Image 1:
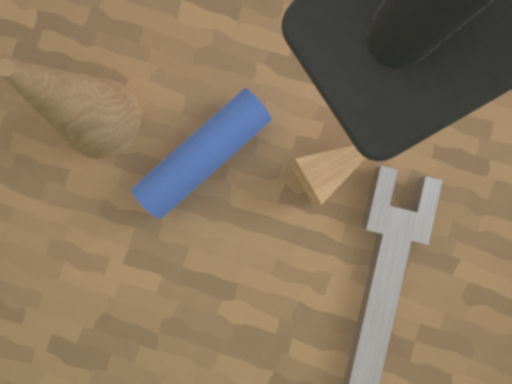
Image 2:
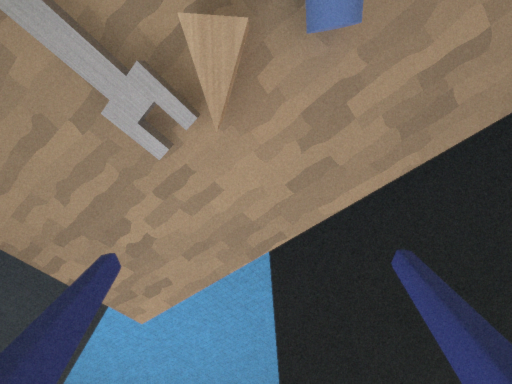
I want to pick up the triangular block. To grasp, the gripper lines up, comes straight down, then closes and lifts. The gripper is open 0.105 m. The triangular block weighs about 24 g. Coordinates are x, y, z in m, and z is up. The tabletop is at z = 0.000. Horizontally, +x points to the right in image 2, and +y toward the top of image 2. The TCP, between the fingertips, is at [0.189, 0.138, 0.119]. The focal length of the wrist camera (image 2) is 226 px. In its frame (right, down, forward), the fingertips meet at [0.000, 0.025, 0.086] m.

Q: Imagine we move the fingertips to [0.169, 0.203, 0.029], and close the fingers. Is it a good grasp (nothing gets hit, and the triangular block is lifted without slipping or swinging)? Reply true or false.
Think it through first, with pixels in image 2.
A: Open fingertips: [128, 61] and [310, 58]
Their height above the table: 0.029 m
Way in: clear.
The fingers overlap it by 0.008 m from their tips.
Width at the pads: 0.026 m
Once gripped, the pads press on it about 15° from head-on.
Weight: about 24 g
Center of mass: [218, 60], 0.000 m horizontally from the middle of where it's gripped
The pads can hold that.
Answer: true

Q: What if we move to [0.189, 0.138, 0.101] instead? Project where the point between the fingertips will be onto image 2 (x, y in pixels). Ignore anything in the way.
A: [256, 227]

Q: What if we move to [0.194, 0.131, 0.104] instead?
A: [267, 244]

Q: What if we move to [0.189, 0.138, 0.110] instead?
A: [256, 241]

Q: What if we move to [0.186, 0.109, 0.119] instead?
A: [247, 305]

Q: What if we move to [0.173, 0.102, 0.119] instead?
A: [220, 314]

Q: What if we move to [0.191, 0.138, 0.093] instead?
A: [258, 217]

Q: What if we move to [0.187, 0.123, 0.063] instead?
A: [251, 207]

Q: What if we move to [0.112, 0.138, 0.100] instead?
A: [84, 227]
